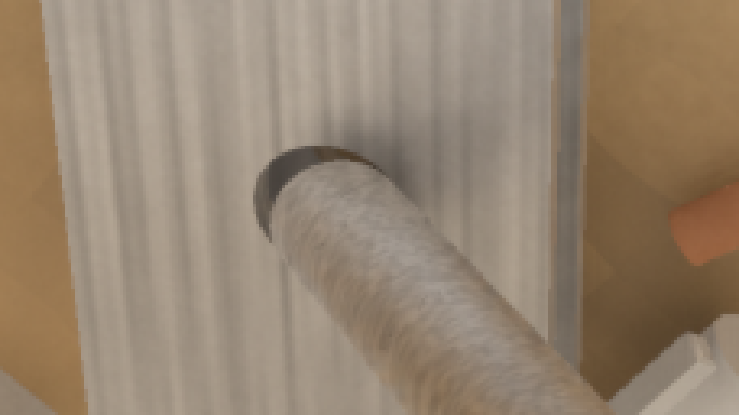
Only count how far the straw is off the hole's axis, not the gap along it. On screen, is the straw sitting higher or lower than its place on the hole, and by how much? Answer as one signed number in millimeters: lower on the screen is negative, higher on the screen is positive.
+1.1 mm
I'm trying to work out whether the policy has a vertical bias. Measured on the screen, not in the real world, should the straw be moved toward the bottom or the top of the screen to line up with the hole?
Bottom
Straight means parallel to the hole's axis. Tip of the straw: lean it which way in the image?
Right
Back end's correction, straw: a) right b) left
b
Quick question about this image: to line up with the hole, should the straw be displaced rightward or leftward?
It should be displaced leftward.
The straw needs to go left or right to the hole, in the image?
Left
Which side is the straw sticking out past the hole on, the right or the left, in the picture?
right
